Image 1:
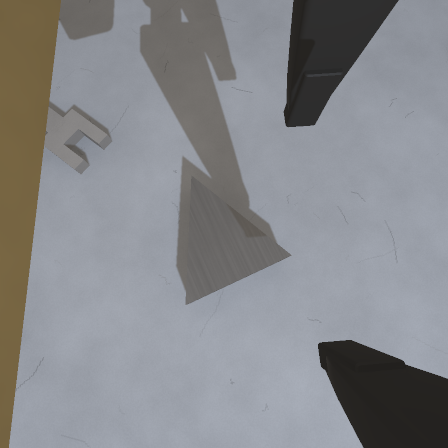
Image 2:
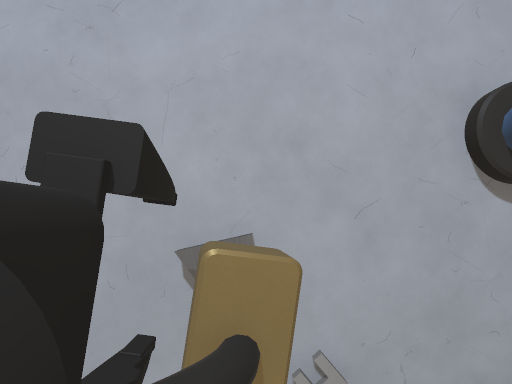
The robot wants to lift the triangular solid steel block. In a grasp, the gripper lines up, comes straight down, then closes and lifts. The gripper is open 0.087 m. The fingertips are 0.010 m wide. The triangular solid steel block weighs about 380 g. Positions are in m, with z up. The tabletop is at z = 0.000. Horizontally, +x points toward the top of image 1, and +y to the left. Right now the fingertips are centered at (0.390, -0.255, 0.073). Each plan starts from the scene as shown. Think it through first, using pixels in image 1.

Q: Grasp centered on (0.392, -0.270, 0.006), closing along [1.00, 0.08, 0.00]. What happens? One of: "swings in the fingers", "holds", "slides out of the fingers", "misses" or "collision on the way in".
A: Open fingertips: (296, 181) and (317, 318)
Their height above the table: 0.006 m
Way in: clear.
Between the pads: nothing. They close 0.009 m to the side of it.
Answer: misses

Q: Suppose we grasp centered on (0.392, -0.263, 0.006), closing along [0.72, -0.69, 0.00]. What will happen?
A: Open fingertips: (248, 297) and (337, 198)
Their height above the table: 0.006 m
Way in: clear.
The fingers overlap it by 0.015 m from their tips.
They only catch its edge, so the first finger pushes it aside.
Answer: A finger catches its edge, and pushes it aside.
